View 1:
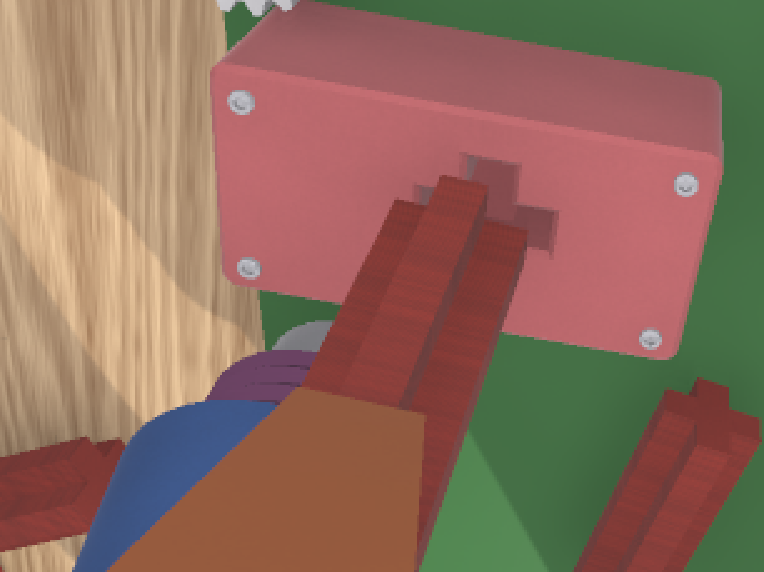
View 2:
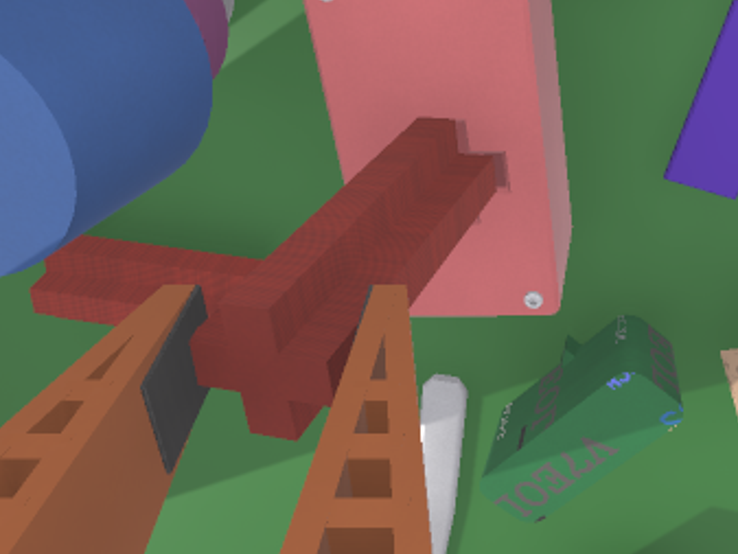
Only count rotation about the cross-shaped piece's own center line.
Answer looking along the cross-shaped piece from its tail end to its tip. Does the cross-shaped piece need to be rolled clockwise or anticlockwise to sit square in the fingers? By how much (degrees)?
3° clockwise
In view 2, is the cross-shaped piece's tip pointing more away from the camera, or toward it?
away
